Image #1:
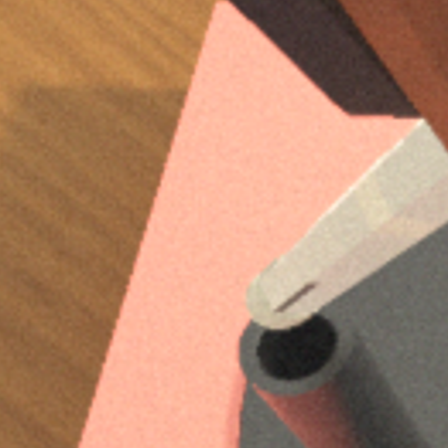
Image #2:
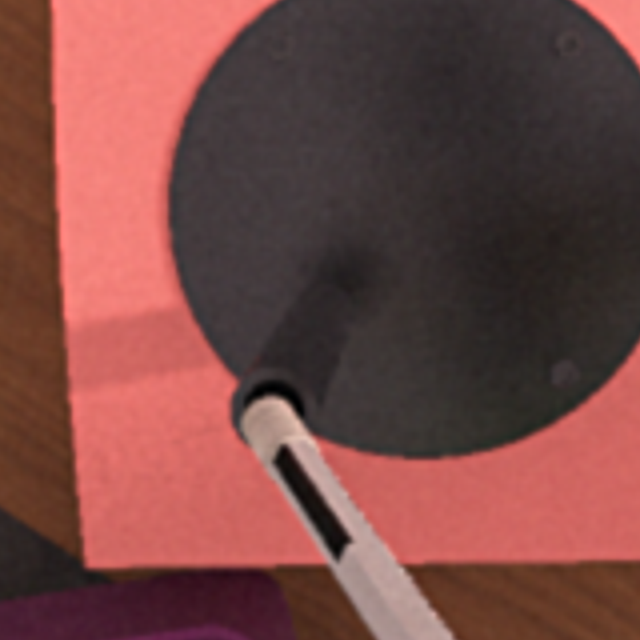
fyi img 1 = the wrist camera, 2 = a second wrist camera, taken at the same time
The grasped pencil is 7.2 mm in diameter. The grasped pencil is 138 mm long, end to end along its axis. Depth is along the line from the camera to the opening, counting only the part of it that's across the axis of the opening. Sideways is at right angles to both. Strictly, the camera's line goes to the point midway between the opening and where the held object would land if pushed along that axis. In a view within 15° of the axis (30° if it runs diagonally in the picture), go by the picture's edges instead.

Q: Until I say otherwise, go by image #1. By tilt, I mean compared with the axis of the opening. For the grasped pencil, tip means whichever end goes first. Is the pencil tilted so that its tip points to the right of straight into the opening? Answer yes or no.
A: no
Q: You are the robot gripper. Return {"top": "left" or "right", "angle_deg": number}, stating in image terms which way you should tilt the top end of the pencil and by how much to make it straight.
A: {"top": "left", "angle_deg": 23}
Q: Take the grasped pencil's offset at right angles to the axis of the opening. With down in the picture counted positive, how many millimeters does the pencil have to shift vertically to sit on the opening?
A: 1.6 mm
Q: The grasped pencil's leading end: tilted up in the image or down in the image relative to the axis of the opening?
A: up
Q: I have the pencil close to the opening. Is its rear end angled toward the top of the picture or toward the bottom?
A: Bottom
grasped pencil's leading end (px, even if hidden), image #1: [279, 298]
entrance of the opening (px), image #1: [296, 343]
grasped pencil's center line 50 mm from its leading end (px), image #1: [355, 235]
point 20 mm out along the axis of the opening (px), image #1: [251, 283]
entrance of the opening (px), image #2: [273, 411]
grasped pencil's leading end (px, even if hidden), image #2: [265, 419]
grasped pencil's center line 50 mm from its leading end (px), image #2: [397, 613]
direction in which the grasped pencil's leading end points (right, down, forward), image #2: [-0.46, -0.49, 0.74]
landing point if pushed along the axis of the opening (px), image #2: [275, 400]
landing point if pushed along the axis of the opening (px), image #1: [302, 331]
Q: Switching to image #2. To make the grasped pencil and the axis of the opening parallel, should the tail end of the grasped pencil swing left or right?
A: left
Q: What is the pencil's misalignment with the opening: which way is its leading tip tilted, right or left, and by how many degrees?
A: Left, 26 degrees
